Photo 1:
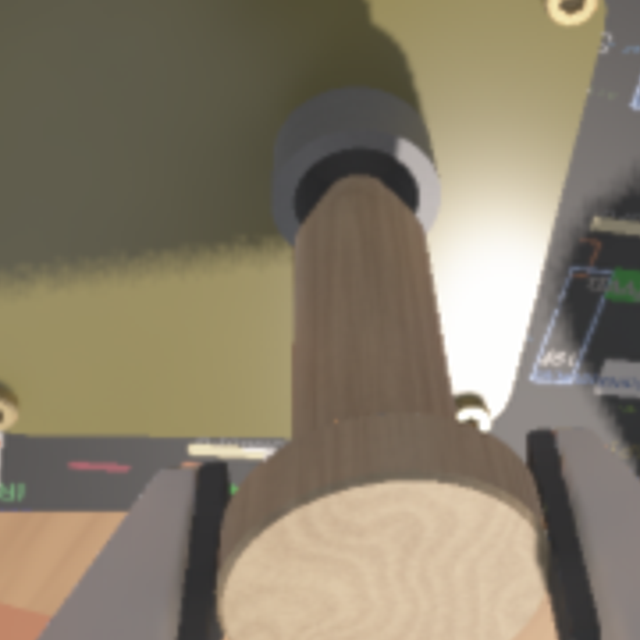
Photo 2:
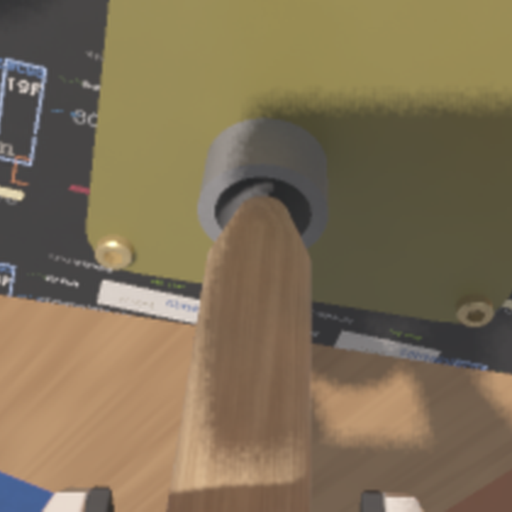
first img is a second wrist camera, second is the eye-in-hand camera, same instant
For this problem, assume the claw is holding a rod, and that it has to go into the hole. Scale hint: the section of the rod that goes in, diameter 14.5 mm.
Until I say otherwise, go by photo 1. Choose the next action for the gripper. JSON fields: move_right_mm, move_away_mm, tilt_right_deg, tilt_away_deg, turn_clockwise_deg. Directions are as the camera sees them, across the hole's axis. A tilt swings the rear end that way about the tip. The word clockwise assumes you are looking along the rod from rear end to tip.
{"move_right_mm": 0.0, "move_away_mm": 0.0, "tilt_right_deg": 0, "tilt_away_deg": 0, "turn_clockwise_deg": 0}
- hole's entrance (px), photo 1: (357, 201)
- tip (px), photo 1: (357, 202)
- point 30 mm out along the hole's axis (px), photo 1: (372, 397)
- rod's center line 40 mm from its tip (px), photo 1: (380, 493)
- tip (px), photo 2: (262, 214)
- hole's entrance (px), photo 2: (262, 213)
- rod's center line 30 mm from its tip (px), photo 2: (245, 432)
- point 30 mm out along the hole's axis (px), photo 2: (245, 430)
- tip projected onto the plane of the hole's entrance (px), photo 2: (262, 213)
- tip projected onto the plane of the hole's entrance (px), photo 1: (357, 201)
